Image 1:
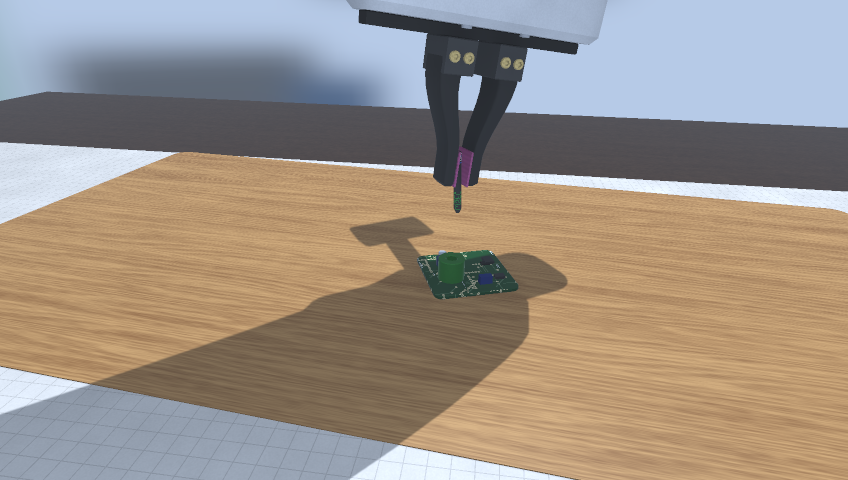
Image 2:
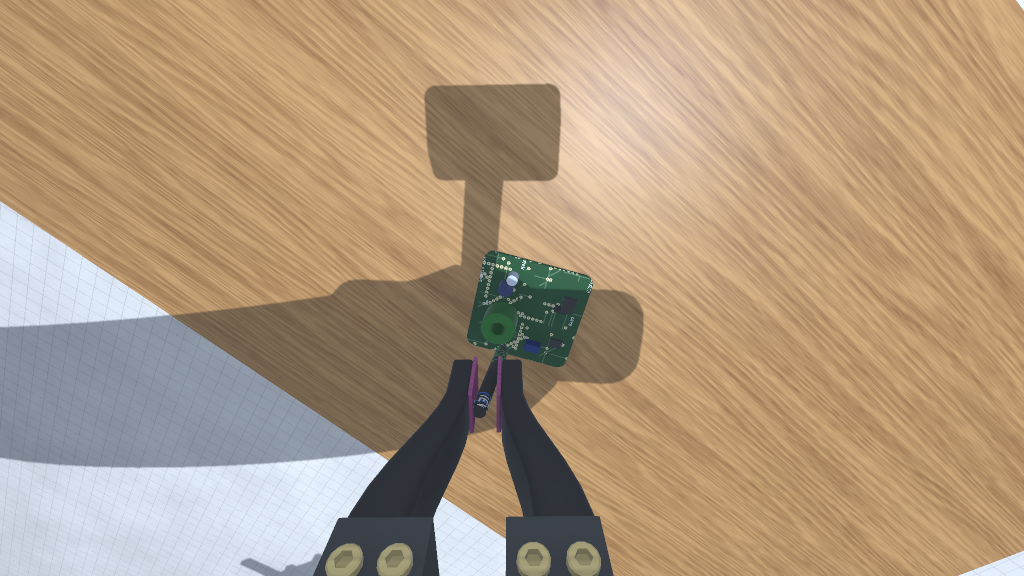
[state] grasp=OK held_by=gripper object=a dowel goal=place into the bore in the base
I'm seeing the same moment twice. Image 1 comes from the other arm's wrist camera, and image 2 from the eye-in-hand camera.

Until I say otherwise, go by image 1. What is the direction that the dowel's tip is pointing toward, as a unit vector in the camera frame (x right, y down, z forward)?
[0.04, 0.89, 0.45]
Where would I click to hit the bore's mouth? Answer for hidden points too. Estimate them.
(451, 257)
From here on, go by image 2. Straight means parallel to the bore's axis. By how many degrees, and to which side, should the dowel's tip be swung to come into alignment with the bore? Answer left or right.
4 degrees, left
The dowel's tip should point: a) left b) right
a
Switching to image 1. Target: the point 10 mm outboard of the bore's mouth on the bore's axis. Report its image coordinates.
(452, 242)
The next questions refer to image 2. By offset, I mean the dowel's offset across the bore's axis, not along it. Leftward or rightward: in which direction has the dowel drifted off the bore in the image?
Rightward
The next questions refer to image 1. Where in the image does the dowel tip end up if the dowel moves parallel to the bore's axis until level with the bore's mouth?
(455, 251)
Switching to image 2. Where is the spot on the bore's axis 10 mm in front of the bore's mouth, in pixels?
(494, 340)
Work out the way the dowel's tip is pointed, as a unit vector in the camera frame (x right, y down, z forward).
[0.18, -0.38, 0.91]
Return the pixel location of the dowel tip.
(503, 347)
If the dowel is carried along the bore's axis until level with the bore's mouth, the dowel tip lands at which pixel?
(511, 317)
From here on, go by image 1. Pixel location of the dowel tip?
(457, 212)
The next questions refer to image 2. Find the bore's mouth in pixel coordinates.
(497, 329)
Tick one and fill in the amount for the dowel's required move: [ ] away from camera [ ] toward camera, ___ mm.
Away from camera, 8.2 mm
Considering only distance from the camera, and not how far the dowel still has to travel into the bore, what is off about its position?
It is too close to the camera
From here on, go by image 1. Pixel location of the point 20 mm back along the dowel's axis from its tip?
(457, 180)
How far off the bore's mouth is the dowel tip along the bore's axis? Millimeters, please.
25.4 mm
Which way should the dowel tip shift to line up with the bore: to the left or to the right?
Left
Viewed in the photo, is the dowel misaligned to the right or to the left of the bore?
Right
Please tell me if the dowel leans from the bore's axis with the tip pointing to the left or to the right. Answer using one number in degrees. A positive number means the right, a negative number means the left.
3
